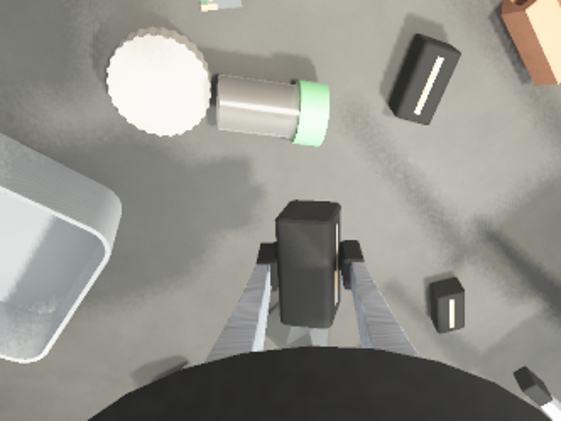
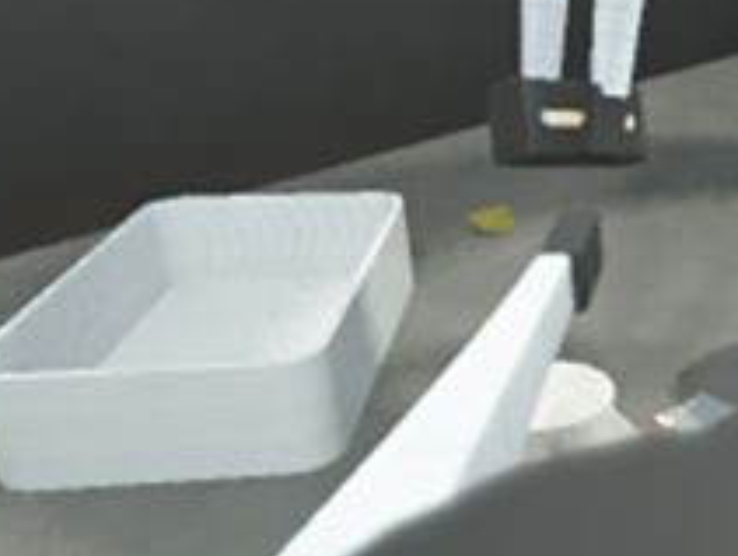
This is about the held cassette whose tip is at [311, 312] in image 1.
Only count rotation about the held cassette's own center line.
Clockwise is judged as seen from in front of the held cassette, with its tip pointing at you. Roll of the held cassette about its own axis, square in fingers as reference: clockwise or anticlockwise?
anticlockwise
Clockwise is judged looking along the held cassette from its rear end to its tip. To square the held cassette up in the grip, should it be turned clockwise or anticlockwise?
anticlockwise
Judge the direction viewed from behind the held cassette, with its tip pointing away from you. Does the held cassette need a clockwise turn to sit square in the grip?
no
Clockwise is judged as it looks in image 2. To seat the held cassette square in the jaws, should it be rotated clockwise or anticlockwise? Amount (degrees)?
clockwise, 13°
